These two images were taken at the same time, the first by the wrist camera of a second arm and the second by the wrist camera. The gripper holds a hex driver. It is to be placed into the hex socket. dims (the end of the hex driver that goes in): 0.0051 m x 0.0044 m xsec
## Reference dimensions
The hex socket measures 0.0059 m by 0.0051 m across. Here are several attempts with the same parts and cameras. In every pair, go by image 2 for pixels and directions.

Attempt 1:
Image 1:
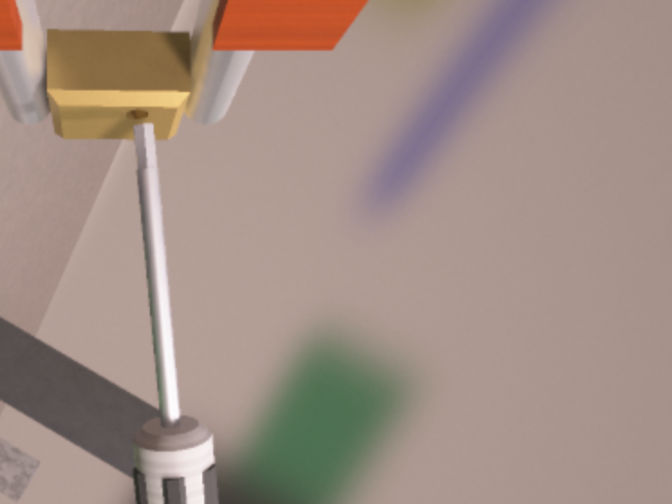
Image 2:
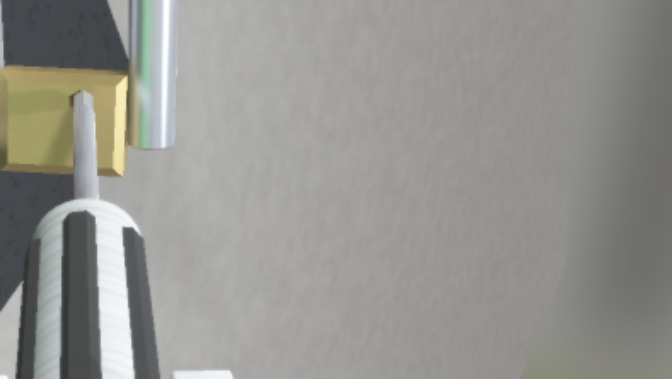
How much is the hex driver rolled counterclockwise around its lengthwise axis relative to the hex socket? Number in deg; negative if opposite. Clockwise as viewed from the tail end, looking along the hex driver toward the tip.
2
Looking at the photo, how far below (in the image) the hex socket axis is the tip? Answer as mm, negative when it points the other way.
-1
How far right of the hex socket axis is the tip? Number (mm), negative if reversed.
1
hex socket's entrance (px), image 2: (79, 102)
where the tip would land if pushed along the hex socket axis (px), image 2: (84, 99)

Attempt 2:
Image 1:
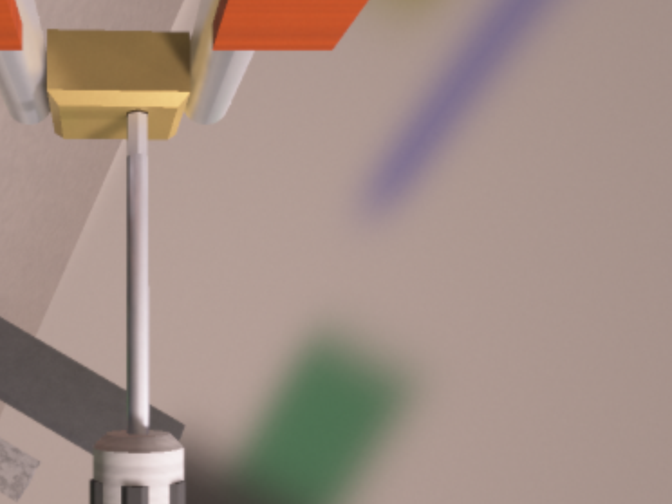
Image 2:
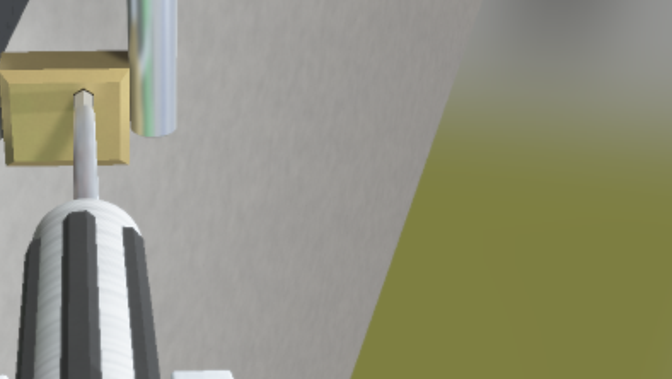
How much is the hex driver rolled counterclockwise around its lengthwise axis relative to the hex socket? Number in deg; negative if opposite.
0
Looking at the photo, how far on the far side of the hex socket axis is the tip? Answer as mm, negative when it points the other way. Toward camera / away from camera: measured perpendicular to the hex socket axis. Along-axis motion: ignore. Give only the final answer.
0
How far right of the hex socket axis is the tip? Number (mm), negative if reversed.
0
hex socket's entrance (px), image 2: (83, 100)
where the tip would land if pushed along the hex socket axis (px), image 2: (83, 100)
